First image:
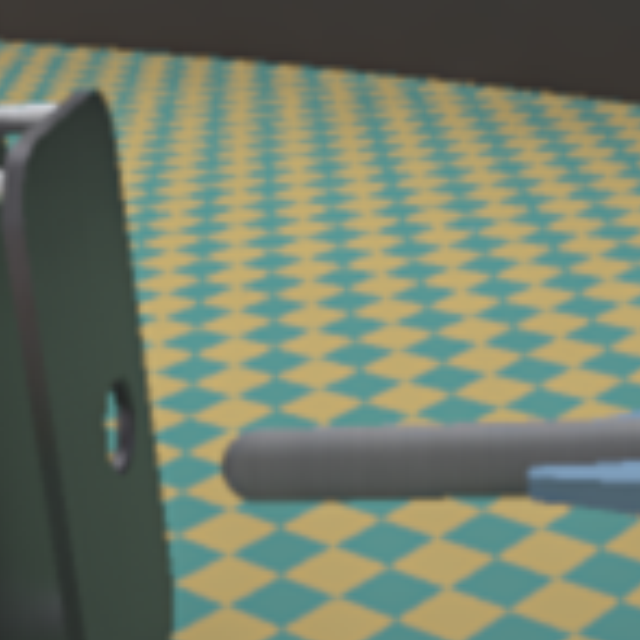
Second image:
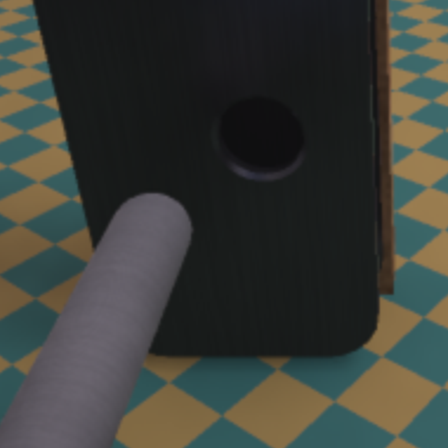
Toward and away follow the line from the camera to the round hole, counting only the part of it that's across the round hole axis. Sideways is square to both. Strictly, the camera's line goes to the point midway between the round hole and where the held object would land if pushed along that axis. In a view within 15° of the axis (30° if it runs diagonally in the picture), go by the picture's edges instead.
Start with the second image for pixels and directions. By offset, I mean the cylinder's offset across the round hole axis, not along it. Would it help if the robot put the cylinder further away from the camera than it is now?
No
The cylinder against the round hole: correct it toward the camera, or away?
toward the camera
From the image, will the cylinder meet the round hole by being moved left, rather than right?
No
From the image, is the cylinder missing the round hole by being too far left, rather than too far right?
Yes
